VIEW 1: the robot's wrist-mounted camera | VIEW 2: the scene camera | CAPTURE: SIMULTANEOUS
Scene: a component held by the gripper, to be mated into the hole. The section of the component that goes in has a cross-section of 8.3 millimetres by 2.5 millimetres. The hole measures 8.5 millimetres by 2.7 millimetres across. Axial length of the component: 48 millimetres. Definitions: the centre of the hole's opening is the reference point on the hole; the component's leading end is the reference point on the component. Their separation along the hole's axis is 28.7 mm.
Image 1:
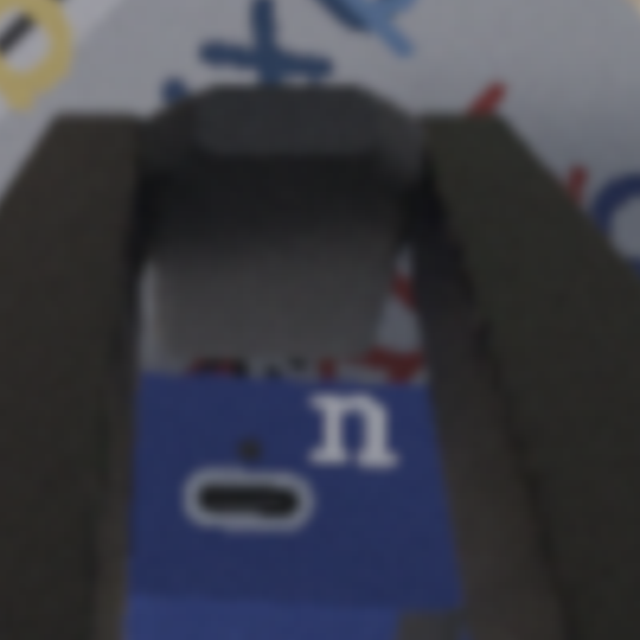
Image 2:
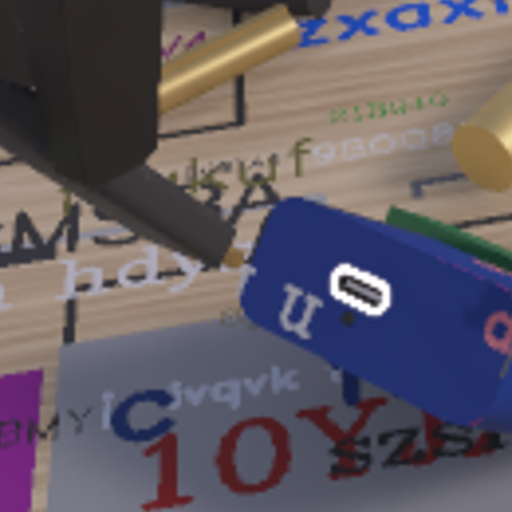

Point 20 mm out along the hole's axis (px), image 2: (268, 267)
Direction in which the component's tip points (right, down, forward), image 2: [0.45, 0.39, 0.80]
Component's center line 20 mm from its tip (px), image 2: (124, 189)

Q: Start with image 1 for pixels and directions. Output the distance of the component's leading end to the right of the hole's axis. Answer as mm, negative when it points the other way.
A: 0.6
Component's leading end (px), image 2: (220, 253)

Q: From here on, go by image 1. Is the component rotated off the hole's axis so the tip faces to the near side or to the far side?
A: Far side

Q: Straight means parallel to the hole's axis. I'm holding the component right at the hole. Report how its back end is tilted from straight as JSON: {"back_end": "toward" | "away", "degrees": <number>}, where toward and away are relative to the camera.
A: {"back_end": "toward", "degrees": 13}
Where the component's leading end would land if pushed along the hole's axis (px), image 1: (255, 501)
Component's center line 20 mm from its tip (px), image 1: (270, 267)
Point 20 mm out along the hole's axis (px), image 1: (251, 393)
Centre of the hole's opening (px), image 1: (248, 499)

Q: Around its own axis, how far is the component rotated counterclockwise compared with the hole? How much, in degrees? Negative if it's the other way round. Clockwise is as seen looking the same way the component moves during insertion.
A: 3

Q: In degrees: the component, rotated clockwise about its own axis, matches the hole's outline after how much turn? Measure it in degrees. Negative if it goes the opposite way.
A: 3
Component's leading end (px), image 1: (262, 341)
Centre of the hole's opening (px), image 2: (360, 289)

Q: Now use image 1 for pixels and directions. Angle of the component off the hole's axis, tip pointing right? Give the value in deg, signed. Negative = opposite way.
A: -1
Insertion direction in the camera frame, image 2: [0.53, 0.18, 0.83]
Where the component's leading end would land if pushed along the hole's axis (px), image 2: (356, 287)

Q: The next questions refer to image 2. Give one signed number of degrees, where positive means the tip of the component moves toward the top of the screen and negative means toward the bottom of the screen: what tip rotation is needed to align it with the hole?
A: 13

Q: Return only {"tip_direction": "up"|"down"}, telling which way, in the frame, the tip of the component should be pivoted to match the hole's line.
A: {"tip_direction": "up"}
